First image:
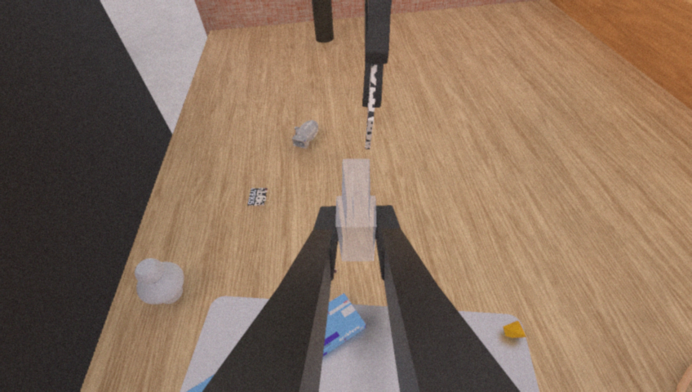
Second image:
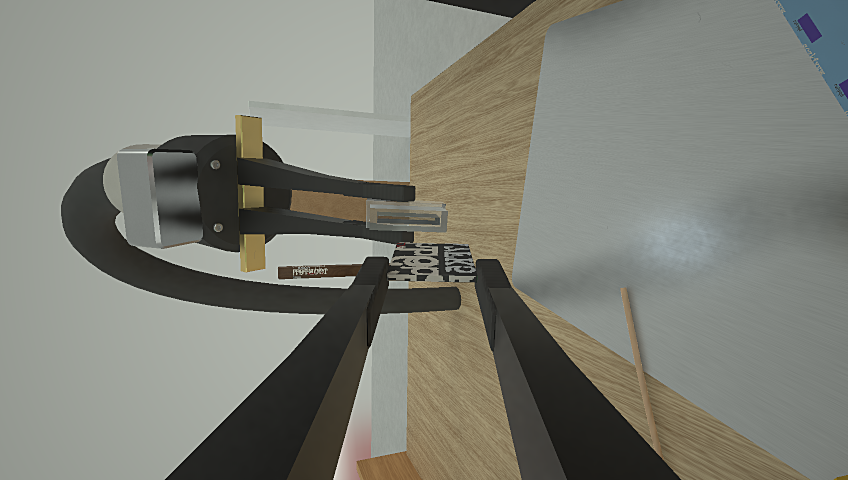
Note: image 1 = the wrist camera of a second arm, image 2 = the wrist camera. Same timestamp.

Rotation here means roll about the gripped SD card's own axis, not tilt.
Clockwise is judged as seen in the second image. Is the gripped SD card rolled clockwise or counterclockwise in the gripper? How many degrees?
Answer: 0 degrees
